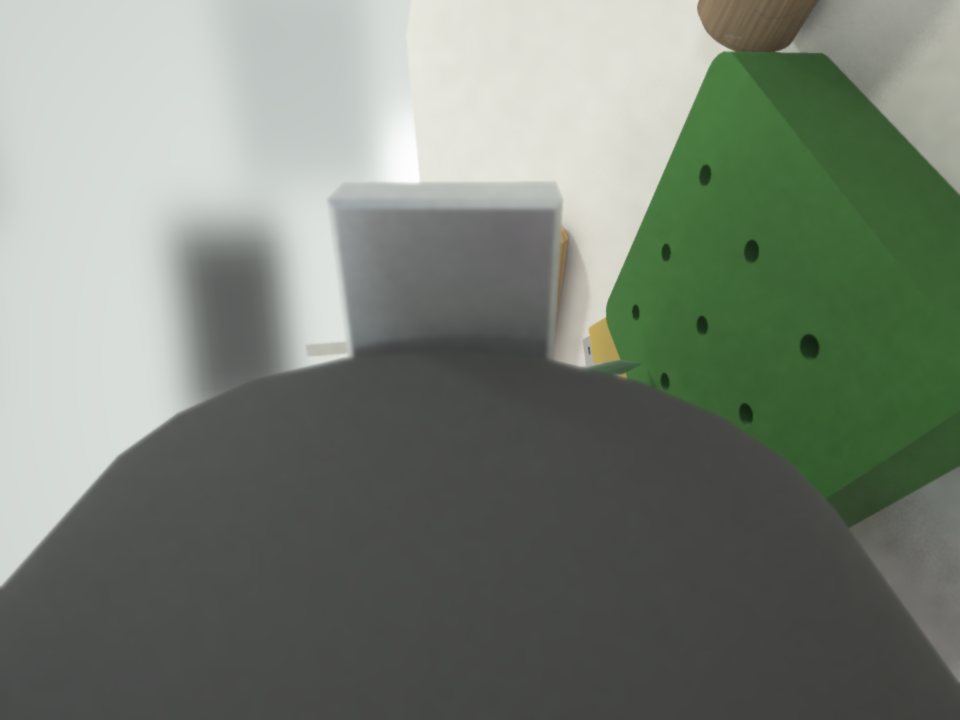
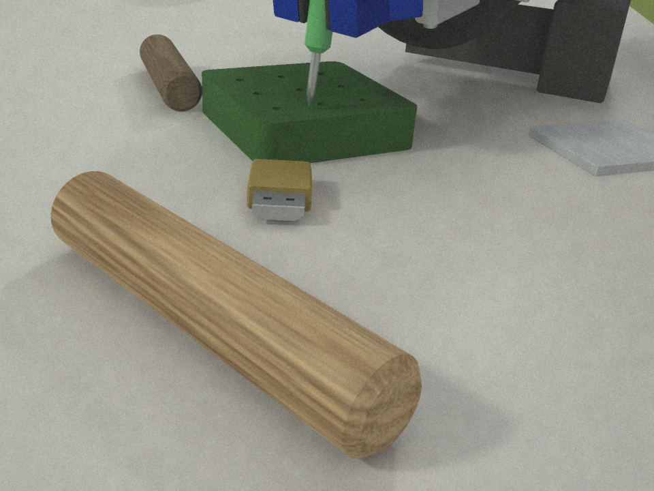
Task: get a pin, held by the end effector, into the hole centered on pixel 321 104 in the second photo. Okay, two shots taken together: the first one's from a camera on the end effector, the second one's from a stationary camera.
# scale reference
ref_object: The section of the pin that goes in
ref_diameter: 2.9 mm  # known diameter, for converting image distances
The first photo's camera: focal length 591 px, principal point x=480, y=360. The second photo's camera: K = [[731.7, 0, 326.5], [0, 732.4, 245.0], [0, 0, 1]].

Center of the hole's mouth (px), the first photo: x=664, y=381
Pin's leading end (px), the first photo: x=640, y=363
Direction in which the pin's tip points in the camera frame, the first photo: [0.95, -0.15, 0.26]
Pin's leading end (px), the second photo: x=309, y=106
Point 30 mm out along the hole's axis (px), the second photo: x=328, y=11
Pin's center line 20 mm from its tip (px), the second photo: x=317, y=43
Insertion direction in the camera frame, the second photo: [-0.07, 0.87, 0.48]
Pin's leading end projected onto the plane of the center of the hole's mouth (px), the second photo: x=308, y=109
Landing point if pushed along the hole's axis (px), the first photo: x=645, y=363

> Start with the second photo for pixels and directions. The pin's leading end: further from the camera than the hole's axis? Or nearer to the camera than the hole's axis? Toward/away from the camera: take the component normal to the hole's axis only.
Nearer

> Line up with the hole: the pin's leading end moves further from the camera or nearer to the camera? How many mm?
6.5 mm further

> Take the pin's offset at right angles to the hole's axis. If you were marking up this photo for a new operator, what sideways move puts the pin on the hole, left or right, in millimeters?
Right, 4.2 mm

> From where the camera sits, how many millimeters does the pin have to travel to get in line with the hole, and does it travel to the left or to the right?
4.2 mm, to the right

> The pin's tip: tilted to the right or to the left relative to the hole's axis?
Left

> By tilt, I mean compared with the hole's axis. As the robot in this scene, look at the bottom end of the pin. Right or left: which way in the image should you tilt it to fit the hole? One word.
right

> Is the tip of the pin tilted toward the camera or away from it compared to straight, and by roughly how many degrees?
Toward the camera, 3.5°

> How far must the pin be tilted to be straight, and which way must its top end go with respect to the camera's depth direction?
3.5 degrees, top end toward the camera

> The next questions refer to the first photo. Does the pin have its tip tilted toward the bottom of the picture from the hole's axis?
No

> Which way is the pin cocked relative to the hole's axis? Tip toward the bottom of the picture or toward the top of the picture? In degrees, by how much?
4.2° up
